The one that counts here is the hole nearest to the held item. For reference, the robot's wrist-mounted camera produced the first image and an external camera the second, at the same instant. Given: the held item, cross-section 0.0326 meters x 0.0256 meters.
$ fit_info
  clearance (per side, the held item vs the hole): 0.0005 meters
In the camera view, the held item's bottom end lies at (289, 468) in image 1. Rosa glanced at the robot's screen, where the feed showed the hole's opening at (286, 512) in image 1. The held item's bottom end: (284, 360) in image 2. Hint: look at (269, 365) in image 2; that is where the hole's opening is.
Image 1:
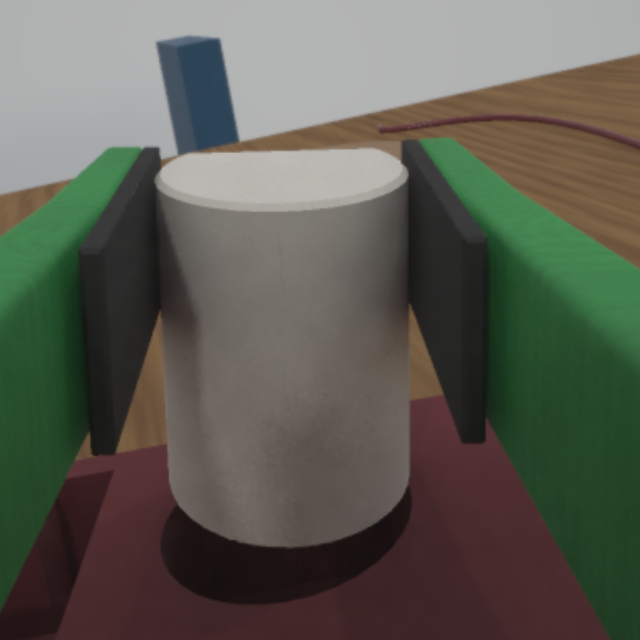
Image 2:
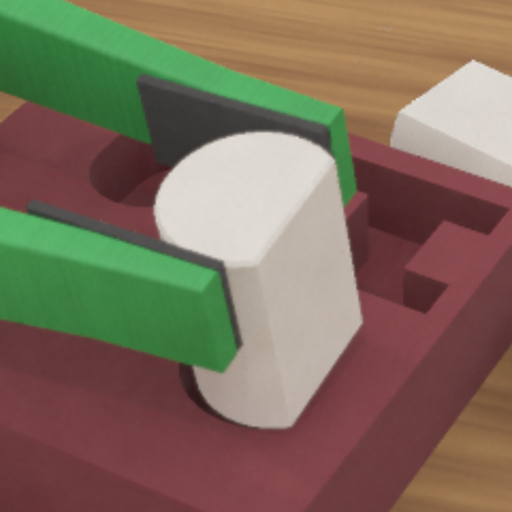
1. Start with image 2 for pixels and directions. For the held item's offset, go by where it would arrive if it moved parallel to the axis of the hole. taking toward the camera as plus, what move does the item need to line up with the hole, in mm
-3.0 mm
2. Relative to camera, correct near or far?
Far
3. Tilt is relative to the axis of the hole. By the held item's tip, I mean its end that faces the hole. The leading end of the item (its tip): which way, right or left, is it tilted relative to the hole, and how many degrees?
Right, 7°
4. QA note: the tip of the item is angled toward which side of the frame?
Right
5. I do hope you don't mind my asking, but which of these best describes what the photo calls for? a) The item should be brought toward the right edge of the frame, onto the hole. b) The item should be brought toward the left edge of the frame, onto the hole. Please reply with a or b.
b
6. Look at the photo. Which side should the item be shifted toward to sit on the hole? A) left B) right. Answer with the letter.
A
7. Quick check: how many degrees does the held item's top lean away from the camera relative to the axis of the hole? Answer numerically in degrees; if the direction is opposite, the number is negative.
-6
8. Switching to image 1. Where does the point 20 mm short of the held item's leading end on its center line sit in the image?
(285, 330)
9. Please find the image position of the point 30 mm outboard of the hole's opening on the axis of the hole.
(244, 296)
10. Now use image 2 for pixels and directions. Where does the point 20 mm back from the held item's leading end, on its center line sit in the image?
(268, 285)
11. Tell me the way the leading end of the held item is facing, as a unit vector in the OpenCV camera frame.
[0.13, 0.74, 0.66]
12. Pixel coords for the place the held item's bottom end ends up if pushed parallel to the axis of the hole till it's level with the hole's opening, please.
(284, 375)
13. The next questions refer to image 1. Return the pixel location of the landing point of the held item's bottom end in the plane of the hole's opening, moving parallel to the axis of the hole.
(294, 494)
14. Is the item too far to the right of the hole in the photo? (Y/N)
Y
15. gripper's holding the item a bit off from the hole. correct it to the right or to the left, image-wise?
to the left
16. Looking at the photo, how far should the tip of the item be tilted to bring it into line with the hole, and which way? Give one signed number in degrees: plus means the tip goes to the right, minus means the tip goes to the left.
8°
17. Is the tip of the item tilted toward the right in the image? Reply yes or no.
no
